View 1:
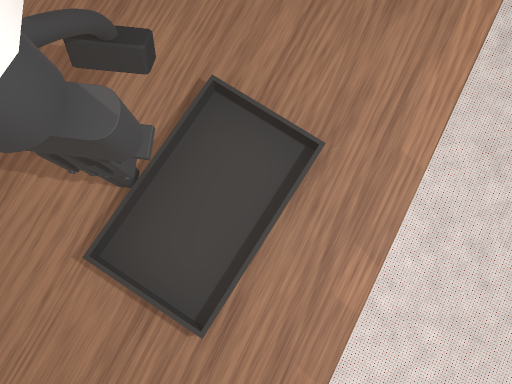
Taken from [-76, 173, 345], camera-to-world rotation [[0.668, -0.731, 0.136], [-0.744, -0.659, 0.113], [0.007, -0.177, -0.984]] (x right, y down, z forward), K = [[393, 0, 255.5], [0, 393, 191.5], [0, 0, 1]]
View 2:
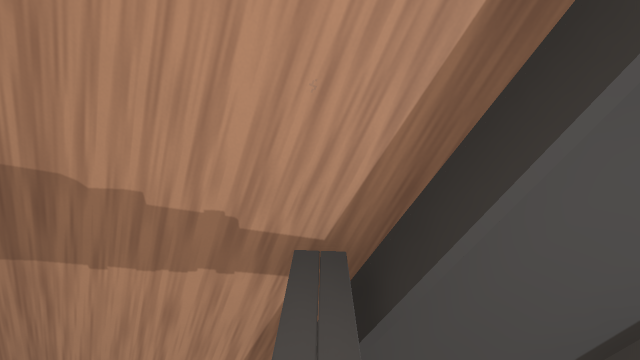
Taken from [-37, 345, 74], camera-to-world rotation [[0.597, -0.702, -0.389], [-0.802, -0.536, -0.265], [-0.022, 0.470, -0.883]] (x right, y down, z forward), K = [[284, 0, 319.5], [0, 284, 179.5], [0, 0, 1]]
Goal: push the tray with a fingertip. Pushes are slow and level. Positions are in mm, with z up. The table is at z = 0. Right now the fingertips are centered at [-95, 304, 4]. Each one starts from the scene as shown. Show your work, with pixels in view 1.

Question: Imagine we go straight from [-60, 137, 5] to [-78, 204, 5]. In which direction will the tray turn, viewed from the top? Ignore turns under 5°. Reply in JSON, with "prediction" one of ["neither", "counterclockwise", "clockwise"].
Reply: Center of mass: [209, 201]
Path: [297, 277] to [224, 239]
Looking along the push, its line passes 23 mm left of the center of mass.
Pushing on the left turns it clockwise.
Answer: {"prediction": "clockwise"}

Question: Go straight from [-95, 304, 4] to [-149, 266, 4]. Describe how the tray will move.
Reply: Center of mass: [209, 201]
Path: [128, 178] to [115, 252]
Looking along the push, its line passes 74 mm right of the center of mass.
Pushing on the right turns it counterclockwise.
Answer: It slides, and turns counterclockwise by about 10° (seen from above).

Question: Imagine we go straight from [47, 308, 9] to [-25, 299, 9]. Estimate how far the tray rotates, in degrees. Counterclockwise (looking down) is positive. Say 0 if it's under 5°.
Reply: Center of mass: [209, 201]
Path: [233, 62] to [186, 124]
Looking along the push, its line passes 57 mm right of the center of mass.
Pushing on the right turns it counterclockwise.
Answer: 16
